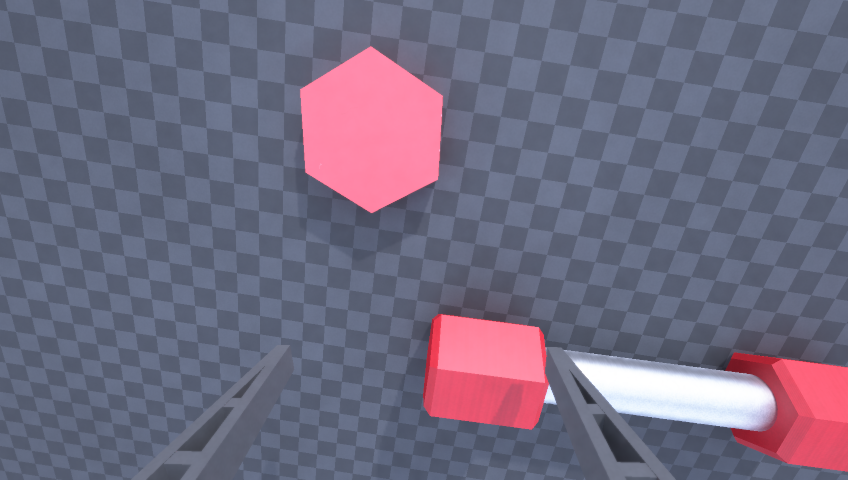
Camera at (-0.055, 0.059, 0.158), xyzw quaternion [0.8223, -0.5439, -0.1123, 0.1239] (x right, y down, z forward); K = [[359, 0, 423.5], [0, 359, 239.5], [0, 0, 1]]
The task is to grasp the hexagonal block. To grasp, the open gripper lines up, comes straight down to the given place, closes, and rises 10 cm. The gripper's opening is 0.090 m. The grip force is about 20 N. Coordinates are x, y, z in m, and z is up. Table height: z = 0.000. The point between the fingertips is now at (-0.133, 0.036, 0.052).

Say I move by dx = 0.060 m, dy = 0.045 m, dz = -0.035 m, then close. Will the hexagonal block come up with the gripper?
No.

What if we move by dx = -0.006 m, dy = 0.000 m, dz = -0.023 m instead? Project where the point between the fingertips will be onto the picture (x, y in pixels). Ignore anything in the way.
(414, 334)
